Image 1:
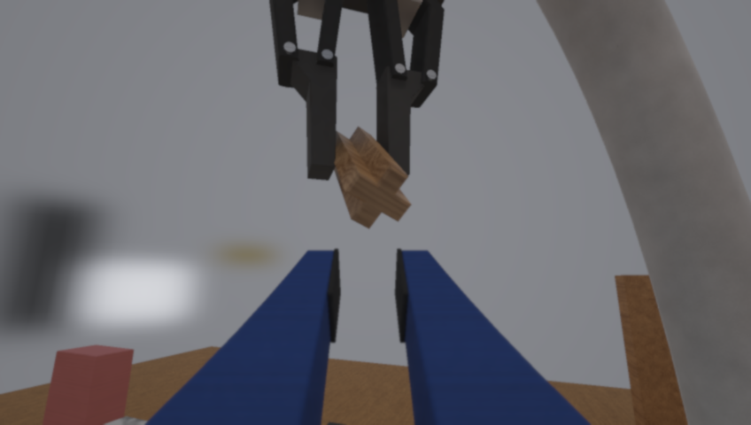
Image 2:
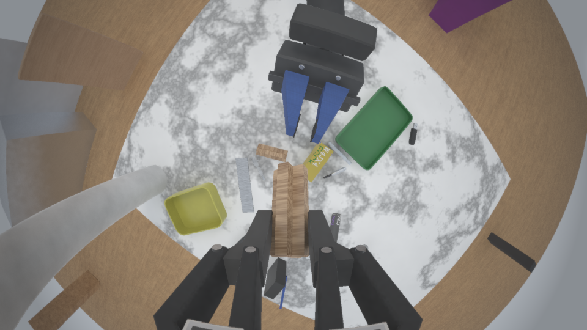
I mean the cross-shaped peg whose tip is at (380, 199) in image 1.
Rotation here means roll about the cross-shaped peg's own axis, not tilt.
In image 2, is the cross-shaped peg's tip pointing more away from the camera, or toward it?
Away
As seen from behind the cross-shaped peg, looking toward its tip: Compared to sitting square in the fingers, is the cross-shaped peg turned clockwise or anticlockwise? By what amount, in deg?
26° anticlockwise
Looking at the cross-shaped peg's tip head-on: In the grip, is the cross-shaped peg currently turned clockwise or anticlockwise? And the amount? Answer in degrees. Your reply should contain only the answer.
26° clockwise
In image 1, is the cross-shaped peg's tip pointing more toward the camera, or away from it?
Toward
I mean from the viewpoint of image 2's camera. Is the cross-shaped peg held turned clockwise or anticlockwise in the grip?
Anticlockwise
